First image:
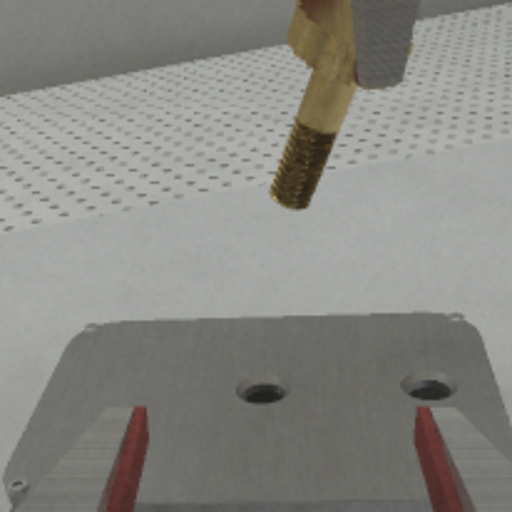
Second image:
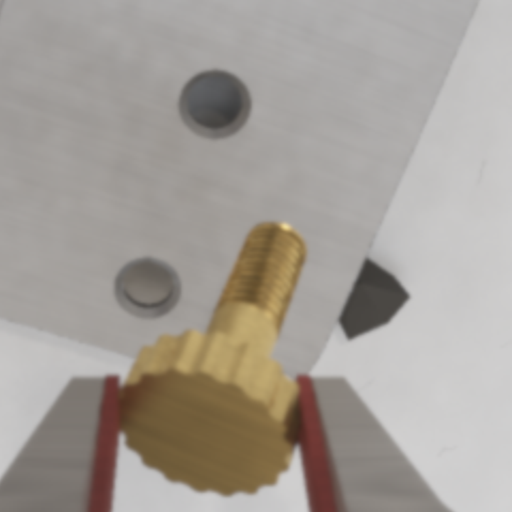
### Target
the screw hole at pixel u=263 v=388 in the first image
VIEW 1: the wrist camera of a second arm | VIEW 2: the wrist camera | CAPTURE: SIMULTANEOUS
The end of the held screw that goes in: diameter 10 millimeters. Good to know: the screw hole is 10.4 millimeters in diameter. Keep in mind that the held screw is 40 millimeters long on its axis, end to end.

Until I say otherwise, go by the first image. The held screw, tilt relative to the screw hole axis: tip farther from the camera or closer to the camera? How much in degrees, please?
13 deg farther

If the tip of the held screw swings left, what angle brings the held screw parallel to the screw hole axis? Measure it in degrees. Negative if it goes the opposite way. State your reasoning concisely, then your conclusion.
Tip at [288, 198]
30 mm back along its center line: [337, 72]
If it were straight, that would be at [282, 54]
The difference has a component of 52.7 px right
At about 4.94 px/mm, that's 52.7 / 4.94 = 10.7 mm
Its tail end leans asin(10.7 / 30) = 21° that way, so its tip points left
=> -21

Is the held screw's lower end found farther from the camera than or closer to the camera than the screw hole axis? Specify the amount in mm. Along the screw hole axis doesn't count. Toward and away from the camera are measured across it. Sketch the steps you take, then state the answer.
The first image: tip at [288, 198], screw hole at [263, 388]
The second image: tip at [277, 245], screw hole at [215, 104]
Let g be the gap along the axis, d the offset away from the first image's camera, and s the offset to the right in the first image
s ≈ 8.5 mm
In the first image it looks 42.4 mm out along the axis: 0.85 g + 0.52 d - 0.01 s = 42.4
In the second image it looks 7.5 mm across the axis (right is positive): 0.93 d - 0.36 s = 7.5
Solving: g = 43.0 mm, d = 11.4 mm
=> 11.4 mm farther

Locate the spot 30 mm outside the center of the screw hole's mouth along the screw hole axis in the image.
[255, 274]

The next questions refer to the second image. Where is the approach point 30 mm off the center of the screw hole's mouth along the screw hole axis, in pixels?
[219, 151]

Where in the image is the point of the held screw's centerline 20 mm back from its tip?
[242, 332]

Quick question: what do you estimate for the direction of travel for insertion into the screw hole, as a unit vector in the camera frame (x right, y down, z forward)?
[0.00, -0.52, 0.85]

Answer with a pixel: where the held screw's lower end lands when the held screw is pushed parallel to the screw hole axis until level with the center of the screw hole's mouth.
[260, 161]

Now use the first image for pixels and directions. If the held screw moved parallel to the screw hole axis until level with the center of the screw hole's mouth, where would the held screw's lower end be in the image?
[296, 363]
